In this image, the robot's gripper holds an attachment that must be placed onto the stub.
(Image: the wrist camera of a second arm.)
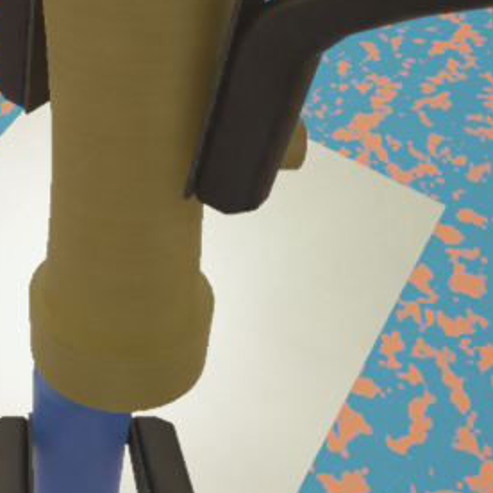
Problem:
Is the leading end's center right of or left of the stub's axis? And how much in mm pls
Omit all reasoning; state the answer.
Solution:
4.0 mm right
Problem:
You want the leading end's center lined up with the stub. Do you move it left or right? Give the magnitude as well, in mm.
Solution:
4.0 mm left
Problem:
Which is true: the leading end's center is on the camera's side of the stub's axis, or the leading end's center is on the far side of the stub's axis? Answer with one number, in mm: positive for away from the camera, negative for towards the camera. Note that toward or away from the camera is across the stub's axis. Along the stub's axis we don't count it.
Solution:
-3.1
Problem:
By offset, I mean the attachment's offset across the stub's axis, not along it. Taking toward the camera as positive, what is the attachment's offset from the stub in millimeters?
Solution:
3.1 mm
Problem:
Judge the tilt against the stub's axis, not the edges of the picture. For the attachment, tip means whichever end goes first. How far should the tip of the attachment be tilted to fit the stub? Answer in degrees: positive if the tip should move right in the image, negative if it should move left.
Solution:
-2°
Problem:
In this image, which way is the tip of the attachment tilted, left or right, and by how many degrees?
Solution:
Right, 2 degrees
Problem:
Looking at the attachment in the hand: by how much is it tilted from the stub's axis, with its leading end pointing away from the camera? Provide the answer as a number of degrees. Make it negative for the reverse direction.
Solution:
-1
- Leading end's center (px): [116, 345]
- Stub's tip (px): [84, 370]
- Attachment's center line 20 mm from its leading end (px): [124, 219]
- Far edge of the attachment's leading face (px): [120, 289]
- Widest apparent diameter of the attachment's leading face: 176 px
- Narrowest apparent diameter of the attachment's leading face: 124 px
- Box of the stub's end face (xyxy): [32, 333, 136, 411]
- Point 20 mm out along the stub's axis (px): [93, 261]
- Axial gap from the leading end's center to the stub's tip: 9.0 mm
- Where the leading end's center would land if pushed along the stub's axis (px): [111, 390]
